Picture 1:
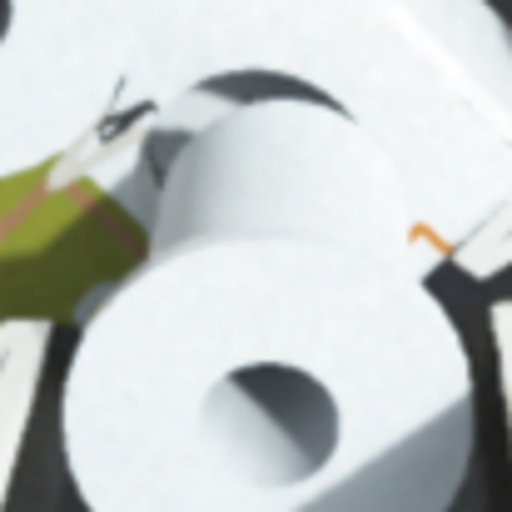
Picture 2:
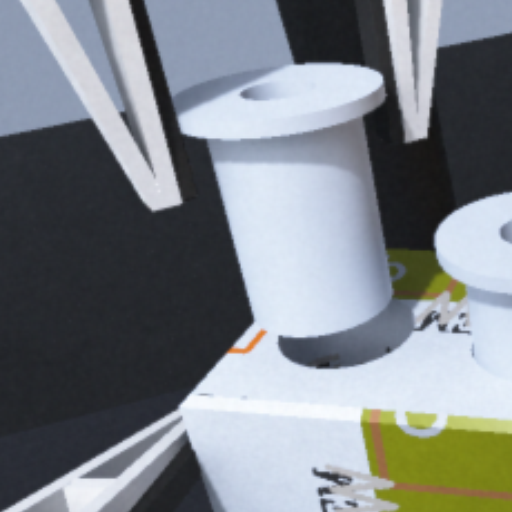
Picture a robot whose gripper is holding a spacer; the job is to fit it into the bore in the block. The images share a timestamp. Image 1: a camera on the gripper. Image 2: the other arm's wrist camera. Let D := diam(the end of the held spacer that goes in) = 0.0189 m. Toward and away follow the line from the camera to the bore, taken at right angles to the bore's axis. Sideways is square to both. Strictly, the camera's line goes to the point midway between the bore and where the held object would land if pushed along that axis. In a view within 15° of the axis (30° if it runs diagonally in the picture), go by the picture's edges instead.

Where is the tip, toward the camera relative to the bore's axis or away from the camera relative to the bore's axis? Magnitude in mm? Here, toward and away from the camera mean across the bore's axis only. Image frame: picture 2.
Toward, 0.5 mm
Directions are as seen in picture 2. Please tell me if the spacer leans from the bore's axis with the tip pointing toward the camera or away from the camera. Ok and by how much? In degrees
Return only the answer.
Toward, 2°
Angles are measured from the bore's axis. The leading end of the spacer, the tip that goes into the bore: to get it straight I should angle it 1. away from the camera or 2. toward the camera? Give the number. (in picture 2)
1
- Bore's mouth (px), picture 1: (255, 184)
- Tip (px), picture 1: (282, 215)
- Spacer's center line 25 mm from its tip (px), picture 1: (271, 384)
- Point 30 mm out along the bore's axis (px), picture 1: (235, 364)
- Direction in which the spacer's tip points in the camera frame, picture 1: [-0.02, -0.33, 0.94]
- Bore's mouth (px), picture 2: (347, 329)
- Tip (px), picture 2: (324, 301)
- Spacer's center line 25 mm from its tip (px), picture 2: (286, 128)
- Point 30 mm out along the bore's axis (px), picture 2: (308, 130)
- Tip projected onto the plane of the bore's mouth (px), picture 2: (331, 334)
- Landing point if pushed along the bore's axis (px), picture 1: (284, 186)
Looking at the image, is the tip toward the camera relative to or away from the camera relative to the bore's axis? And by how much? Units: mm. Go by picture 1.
0.0 mm
